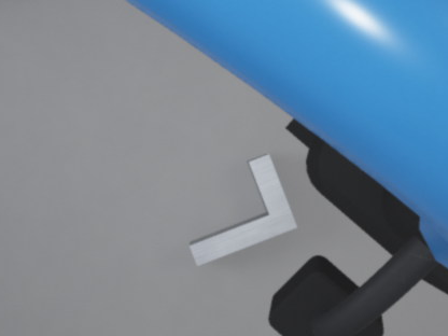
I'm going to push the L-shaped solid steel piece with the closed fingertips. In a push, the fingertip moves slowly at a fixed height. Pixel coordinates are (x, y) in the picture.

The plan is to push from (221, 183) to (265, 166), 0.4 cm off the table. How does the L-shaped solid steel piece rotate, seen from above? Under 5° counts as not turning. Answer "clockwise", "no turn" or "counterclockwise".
clockwise
